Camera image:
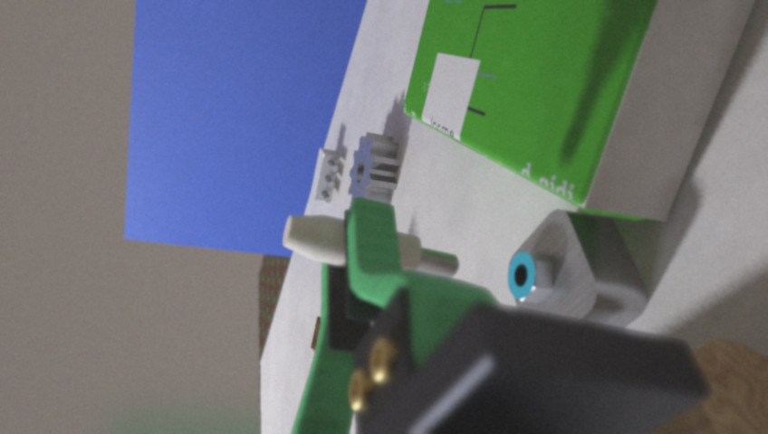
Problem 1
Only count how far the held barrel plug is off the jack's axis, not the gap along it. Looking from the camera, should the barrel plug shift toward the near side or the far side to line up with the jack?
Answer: Far side
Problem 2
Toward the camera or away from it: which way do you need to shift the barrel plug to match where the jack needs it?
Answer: Away
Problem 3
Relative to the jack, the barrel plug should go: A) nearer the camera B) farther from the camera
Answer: B
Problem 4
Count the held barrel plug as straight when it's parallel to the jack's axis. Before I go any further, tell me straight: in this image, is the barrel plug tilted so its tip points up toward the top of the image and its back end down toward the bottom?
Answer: No
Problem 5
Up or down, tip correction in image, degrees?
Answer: Up 5°
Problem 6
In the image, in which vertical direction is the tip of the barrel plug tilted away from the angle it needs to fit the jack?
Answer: Down
